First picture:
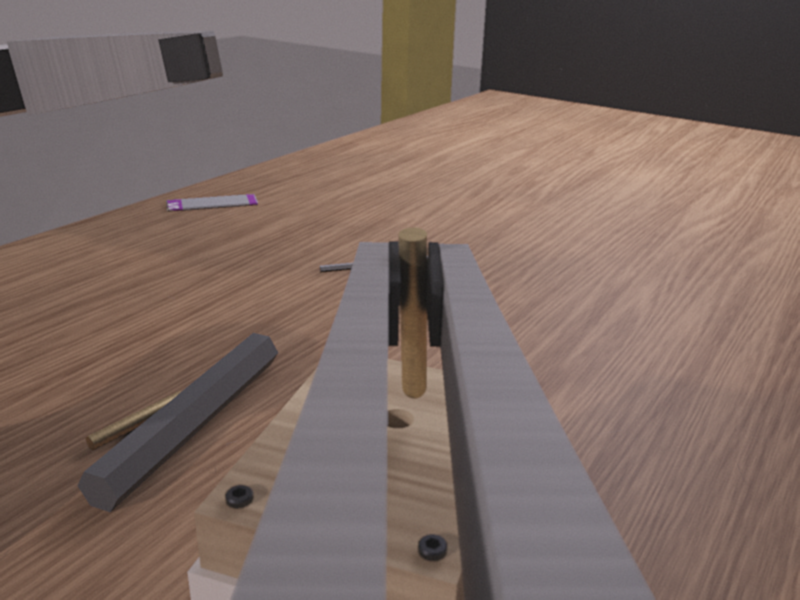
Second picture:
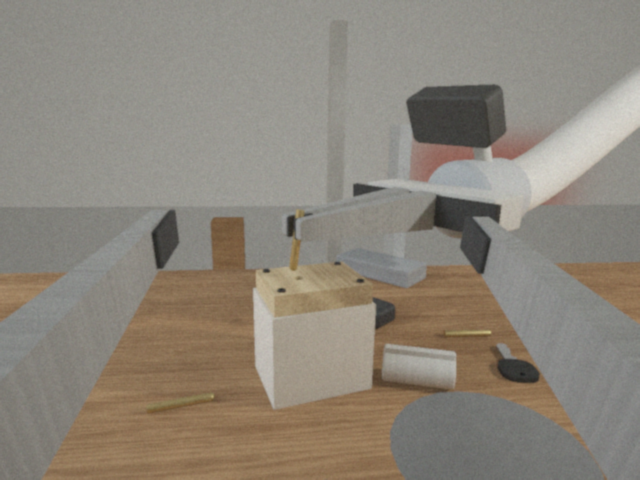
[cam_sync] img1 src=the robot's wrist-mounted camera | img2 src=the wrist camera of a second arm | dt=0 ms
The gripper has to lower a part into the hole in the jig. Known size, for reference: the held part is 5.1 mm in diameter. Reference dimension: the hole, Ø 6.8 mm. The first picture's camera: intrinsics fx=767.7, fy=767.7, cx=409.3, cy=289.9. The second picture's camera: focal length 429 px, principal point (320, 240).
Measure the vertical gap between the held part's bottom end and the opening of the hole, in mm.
4.2 mm
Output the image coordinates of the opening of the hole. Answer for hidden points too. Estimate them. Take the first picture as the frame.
(397, 418)
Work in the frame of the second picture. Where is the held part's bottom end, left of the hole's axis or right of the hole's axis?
left
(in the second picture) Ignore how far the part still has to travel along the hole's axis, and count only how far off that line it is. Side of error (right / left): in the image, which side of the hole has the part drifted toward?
Left
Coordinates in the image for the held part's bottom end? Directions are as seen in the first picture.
(414, 395)
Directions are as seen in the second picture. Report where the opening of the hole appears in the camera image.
(299, 278)
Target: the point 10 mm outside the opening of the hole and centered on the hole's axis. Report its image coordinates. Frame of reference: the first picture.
(398, 376)
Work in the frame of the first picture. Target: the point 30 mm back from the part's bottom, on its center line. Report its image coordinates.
(413, 268)
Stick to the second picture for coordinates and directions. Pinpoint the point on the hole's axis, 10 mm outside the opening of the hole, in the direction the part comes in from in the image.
(299, 262)
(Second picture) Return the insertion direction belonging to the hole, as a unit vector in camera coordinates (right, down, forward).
[-0.01, 0.97, 0.25]
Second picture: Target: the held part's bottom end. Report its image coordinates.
(292, 270)
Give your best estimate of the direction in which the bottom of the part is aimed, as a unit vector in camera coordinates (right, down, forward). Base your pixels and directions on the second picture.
[-0.13, 0.97, 0.21]
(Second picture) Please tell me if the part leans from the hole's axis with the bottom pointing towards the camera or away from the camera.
towards
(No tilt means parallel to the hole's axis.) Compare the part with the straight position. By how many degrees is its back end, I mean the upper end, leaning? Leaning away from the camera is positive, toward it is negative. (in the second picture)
+2°
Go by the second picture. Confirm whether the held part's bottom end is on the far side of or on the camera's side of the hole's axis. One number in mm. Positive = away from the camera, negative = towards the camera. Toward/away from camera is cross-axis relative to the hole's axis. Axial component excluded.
1.4
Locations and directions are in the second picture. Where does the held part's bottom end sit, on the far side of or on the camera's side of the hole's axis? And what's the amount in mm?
far side, 1.4 mm
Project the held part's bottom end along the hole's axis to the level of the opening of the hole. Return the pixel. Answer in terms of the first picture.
(413, 412)
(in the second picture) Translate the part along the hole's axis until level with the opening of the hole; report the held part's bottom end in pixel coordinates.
(292, 277)
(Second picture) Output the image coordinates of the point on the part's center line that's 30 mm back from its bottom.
(298, 221)
